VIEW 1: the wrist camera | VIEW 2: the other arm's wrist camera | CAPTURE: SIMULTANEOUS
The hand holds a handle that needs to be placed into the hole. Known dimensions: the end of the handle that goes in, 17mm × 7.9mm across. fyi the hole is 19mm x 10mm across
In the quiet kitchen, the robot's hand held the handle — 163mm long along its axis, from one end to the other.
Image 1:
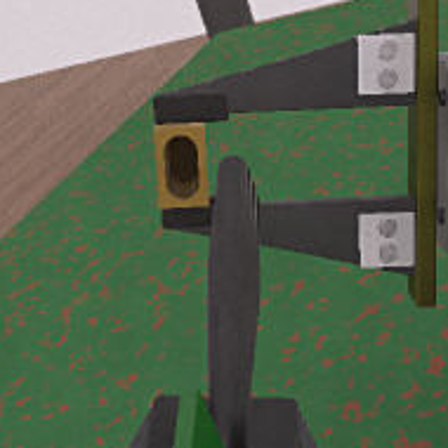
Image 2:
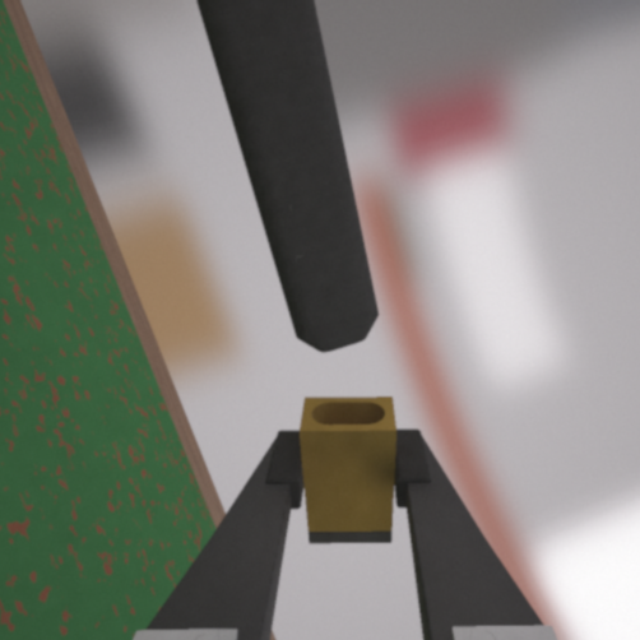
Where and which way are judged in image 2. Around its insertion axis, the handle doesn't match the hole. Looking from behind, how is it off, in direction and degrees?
Counter-clockwise by 16°
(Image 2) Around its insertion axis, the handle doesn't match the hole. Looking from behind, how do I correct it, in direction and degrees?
Clockwise by 16°
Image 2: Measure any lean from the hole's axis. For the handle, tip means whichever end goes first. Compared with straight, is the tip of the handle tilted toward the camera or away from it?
The tip is tilted 4° toward the camera.
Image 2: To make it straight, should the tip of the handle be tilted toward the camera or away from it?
The tip should be tilted 4° away from the camera.
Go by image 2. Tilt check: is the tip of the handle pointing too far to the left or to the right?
right
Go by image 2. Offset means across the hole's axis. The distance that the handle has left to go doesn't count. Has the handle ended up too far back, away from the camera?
No
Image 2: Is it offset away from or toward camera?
Toward
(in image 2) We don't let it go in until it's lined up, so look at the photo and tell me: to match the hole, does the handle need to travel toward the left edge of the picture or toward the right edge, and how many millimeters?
Toward the right edge, 1 mm
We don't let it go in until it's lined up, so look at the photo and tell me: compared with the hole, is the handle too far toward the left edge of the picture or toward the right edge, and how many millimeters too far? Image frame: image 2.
Toward the left edge, 1 mm
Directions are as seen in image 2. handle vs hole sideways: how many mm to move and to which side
1 mm, right
